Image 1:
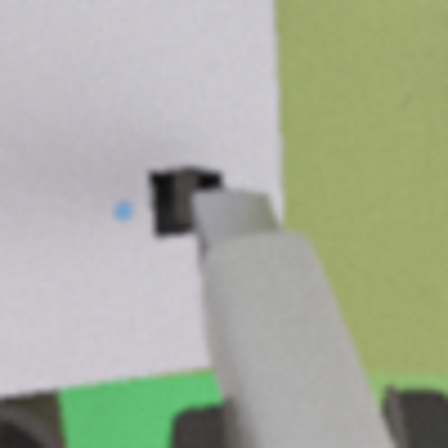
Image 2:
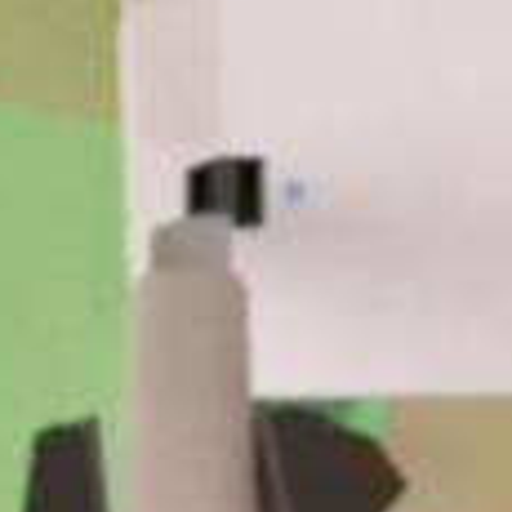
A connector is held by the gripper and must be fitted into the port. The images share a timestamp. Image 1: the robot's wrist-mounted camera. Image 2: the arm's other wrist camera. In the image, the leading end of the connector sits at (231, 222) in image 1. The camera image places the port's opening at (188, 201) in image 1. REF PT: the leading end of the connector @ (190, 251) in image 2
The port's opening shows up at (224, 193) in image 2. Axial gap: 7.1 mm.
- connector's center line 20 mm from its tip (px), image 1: (276, 348)
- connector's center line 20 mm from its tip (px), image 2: (188, 386)
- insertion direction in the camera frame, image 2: [0.10, -0.62, 0.78]
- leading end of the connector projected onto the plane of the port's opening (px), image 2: (189, 209)
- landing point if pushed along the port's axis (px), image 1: (219, 182)

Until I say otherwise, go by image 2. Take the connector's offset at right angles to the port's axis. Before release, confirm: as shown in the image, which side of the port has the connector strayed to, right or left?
Left

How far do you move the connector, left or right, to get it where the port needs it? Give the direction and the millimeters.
3.3 mm right

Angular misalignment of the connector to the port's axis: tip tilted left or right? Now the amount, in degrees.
right, 1 degree
